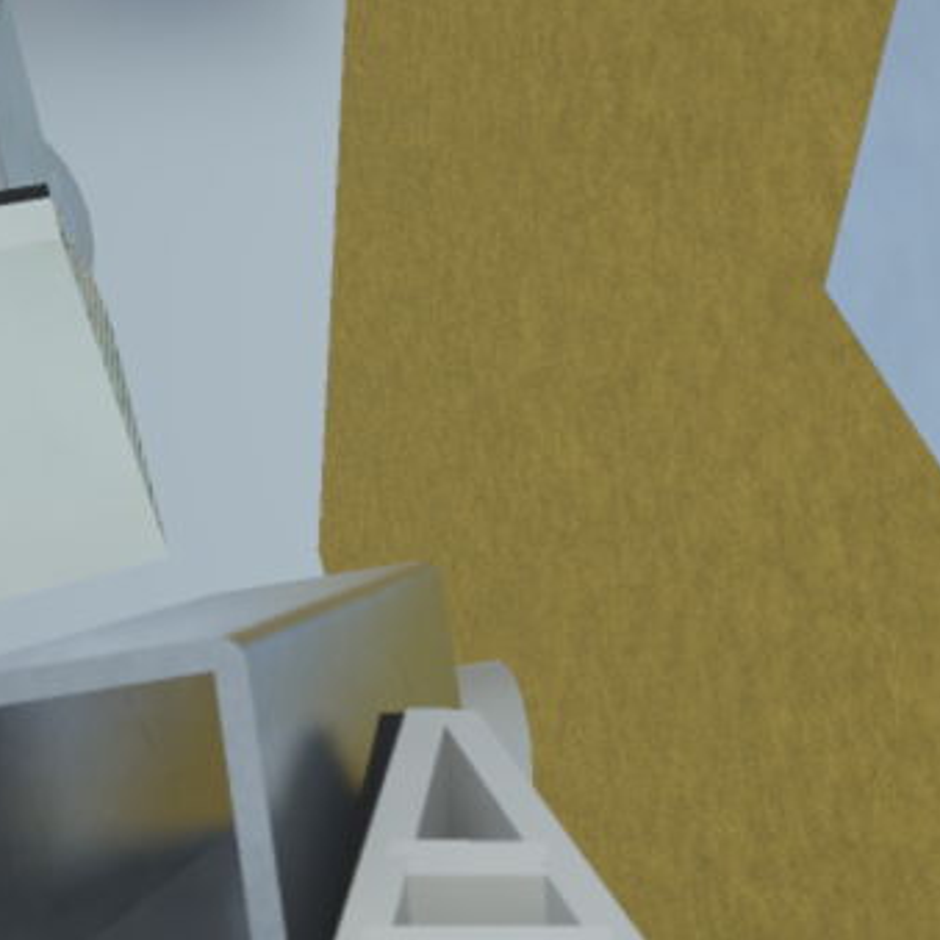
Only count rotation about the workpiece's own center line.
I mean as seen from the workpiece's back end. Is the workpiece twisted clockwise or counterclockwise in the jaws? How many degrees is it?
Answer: counterclockwise, 10 degrees
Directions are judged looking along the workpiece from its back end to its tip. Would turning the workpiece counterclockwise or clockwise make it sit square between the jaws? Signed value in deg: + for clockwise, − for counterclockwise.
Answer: 10
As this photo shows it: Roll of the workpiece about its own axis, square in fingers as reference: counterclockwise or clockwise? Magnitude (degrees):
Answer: counterclockwise, 10 degrees
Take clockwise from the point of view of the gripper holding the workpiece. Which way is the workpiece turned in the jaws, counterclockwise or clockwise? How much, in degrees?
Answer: counterclockwise, 10 degrees
